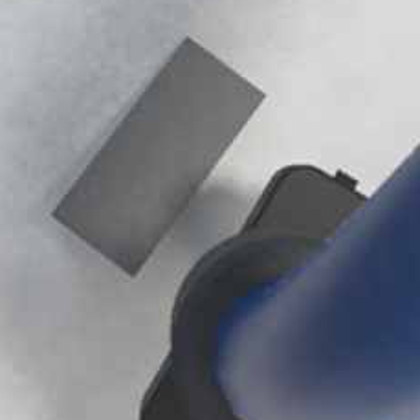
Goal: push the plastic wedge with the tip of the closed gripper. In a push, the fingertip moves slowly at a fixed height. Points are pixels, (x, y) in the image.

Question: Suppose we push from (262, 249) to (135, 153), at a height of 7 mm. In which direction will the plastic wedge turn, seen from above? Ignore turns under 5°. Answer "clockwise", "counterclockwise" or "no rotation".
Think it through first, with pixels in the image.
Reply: In the image, it goes mostly left.
The center of mass is at (142, 178).
The push's line passes above the center of mass.
Pushing left, above the center of mass, turns it counterclockwise.
Answer: counterclockwise
